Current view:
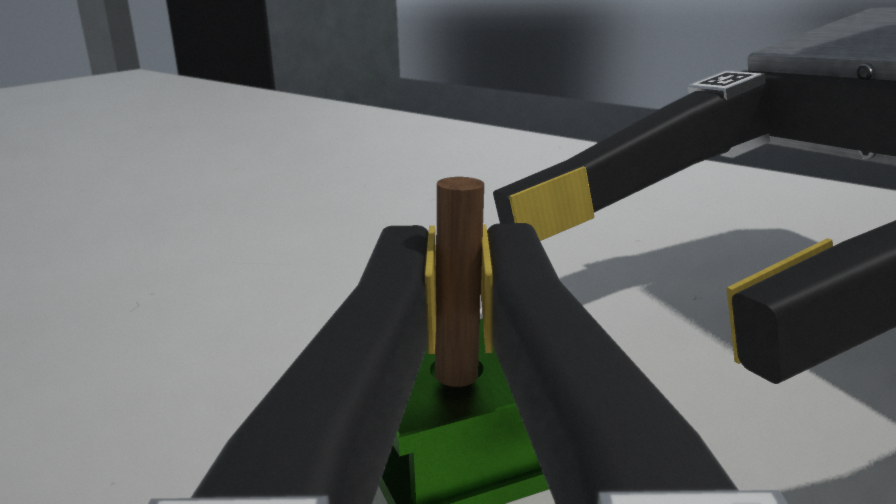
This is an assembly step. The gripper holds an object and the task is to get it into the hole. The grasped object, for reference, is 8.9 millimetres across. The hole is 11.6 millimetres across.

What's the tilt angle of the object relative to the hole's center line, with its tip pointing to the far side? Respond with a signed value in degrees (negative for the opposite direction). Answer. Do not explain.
-0.7
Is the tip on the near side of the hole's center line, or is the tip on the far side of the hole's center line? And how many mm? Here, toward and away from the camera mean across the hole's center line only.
5 mm to the near side
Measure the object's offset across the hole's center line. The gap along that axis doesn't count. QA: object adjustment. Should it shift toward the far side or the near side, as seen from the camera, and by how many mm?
Far side, 5 mm
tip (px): (456, 374)
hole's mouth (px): (456, 368)
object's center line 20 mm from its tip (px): (458, 286)
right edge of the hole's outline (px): (483, 368)
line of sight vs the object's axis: 58.7°
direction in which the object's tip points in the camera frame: [-0.01, 0.93, 0.38]
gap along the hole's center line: 2 mm
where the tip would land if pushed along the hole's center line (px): (456, 382)
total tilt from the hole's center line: 2.3°
